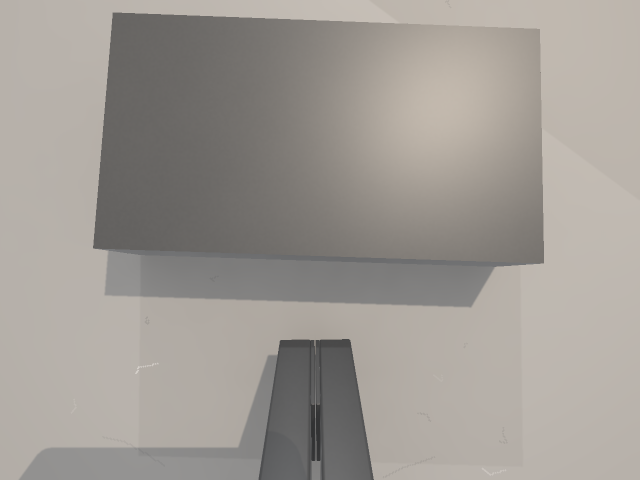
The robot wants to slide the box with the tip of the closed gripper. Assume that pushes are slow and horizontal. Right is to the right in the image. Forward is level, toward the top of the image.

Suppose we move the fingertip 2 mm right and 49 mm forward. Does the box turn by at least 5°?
No

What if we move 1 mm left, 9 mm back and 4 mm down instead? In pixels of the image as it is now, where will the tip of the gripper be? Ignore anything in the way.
(309, 404)
